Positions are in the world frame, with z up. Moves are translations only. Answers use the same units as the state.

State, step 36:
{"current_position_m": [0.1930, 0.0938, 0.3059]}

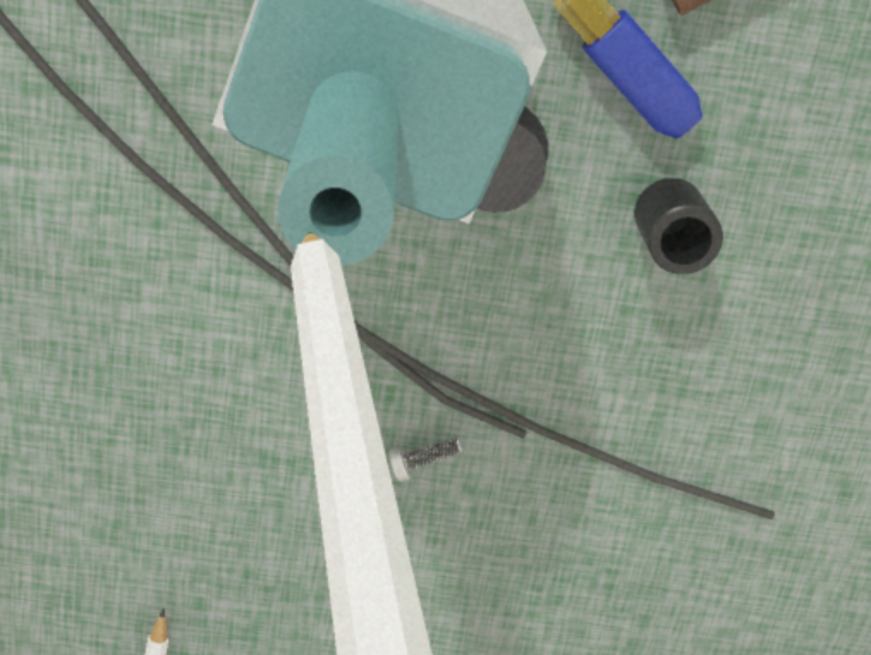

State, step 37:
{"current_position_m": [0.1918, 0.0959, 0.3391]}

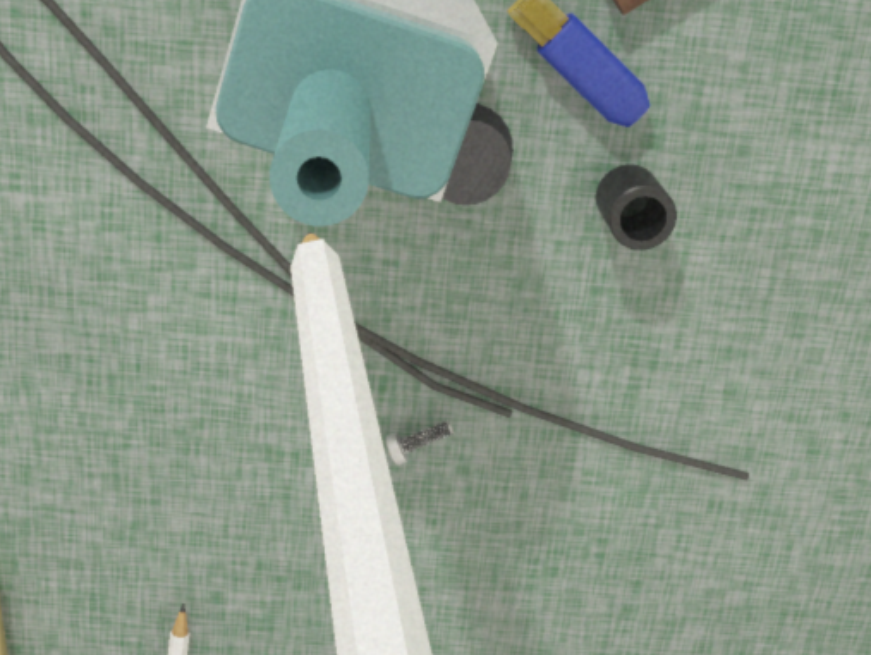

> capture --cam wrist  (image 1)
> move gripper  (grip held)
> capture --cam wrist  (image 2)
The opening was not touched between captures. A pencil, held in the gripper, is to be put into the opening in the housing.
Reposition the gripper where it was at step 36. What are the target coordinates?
[0.1930, 0.0938, 0.3059]
